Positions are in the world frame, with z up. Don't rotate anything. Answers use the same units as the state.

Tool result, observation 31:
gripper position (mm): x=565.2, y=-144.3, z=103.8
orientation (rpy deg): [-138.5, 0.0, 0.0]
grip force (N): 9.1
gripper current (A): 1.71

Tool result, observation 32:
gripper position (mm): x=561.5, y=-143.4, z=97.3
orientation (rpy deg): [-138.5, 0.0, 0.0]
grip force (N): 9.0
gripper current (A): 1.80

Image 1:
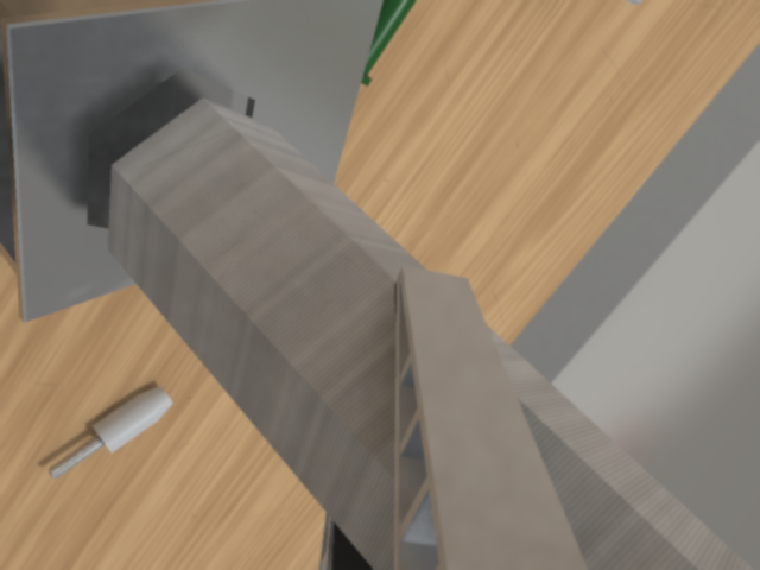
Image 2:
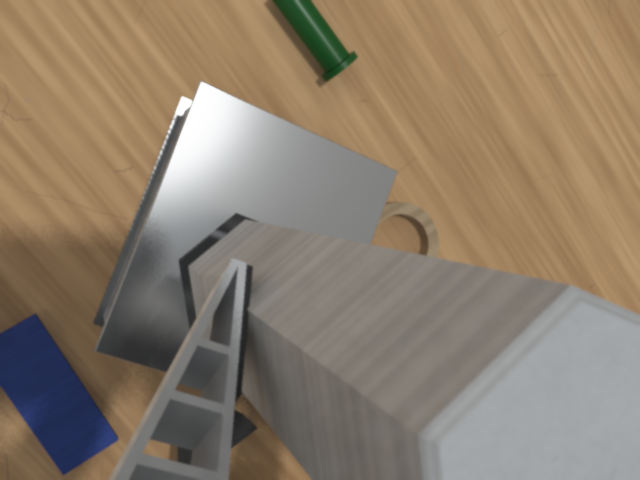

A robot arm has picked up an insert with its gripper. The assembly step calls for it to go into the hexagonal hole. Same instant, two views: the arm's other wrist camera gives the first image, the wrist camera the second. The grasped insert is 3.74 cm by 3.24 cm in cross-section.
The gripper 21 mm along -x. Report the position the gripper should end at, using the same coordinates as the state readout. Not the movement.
x=540.5, y=-143.4, z=97.3

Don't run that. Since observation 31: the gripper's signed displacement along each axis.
x=-3.7, y=0.9, z=-6.5

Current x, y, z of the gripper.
x=561.5, y=-143.4, z=97.3
